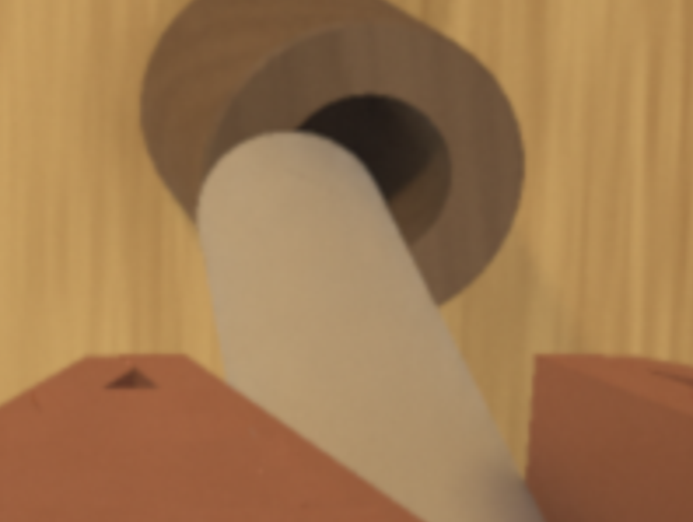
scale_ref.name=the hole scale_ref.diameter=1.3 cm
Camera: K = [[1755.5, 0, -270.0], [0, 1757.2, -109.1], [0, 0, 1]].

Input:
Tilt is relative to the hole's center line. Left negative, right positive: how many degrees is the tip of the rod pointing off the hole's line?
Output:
11°
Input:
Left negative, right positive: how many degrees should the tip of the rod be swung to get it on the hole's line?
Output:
-11°
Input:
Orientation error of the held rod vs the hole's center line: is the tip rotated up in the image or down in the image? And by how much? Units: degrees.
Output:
0°
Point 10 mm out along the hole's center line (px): [416, 225]
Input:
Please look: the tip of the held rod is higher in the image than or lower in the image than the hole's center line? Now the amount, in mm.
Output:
0.4 mm lower
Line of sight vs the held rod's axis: 20°
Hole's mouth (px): [364, 178]
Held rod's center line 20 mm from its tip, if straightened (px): [396, 335]
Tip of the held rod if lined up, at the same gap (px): [402, 213]
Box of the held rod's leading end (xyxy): [198, 132, 382, 302]
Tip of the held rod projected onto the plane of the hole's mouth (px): [257, 183]
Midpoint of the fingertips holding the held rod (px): [349, 519]
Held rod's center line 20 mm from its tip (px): [326, 330]
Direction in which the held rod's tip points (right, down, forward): [0.20, -0.15, 0.97]
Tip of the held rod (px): [289, 218]
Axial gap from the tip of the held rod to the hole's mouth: 7.6 mm
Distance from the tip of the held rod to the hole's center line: 7.9 mm
